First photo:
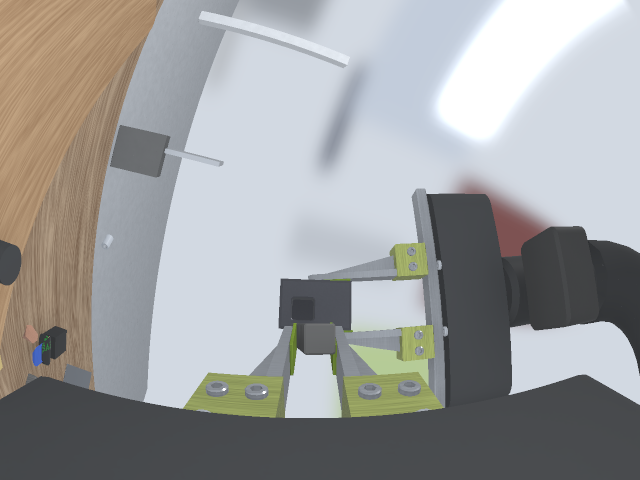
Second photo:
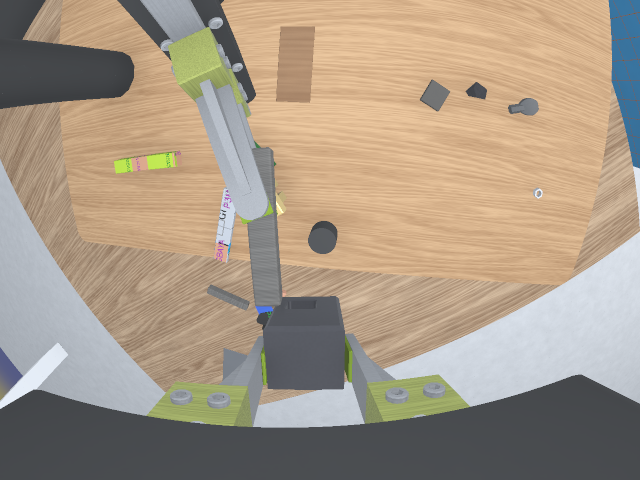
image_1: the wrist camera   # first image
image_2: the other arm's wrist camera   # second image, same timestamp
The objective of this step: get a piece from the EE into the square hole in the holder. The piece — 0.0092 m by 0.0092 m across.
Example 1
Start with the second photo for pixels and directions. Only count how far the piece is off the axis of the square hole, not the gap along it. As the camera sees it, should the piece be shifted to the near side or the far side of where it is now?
the near side
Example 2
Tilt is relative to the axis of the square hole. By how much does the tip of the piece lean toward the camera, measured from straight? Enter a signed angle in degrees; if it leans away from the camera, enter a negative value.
-5°
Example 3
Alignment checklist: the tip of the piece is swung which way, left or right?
right
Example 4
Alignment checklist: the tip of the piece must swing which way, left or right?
left
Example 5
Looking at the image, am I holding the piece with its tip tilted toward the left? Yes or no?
No
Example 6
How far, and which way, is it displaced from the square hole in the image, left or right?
11 mm left
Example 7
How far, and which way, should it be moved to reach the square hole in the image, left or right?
11 mm right
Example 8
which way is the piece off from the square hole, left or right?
left
